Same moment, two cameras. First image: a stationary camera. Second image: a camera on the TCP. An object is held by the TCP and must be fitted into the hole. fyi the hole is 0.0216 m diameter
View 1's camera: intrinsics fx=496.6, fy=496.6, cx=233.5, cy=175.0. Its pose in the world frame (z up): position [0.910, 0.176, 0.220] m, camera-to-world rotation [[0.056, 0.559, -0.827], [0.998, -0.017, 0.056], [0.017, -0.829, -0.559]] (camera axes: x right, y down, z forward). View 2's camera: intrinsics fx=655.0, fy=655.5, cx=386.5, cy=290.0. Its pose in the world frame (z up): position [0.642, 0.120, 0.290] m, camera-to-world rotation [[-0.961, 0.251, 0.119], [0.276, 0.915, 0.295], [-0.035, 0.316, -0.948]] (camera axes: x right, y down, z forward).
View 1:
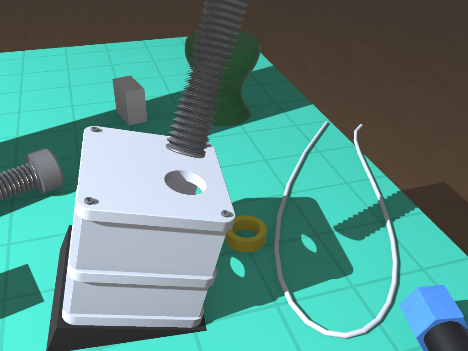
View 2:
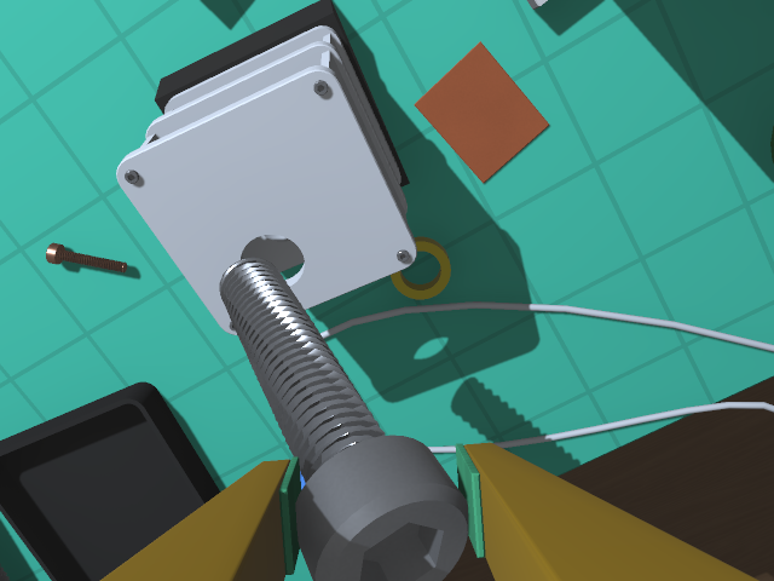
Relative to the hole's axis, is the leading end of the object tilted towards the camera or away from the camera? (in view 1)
towards
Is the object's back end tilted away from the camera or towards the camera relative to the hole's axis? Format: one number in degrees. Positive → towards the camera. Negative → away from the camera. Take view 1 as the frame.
-20
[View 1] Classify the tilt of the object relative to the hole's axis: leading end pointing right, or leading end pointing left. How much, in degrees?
left, 1°
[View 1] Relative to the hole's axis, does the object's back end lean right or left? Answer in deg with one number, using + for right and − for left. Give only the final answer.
+1
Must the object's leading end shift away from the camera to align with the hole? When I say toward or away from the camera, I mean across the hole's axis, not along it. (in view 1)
yes
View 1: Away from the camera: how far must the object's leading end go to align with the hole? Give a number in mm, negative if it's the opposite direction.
+4.6
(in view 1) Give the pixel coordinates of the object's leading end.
(184, 152)
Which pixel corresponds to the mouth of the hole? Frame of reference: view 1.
(185, 182)
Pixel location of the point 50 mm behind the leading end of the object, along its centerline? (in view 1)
(213, 48)
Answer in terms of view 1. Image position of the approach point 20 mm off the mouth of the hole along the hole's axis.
(194, 148)
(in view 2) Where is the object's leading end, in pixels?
(250, 284)
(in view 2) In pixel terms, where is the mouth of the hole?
(272, 262)
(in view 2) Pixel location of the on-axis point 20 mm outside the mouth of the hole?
(267, 293)
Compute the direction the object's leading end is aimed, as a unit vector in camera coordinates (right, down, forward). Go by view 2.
[-0.41, -0.45, 0.80]
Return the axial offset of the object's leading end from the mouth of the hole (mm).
19.1 mm
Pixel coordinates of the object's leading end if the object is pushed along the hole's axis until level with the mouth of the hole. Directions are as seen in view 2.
(256, 255)
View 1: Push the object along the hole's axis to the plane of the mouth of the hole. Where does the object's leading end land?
(176, 185)
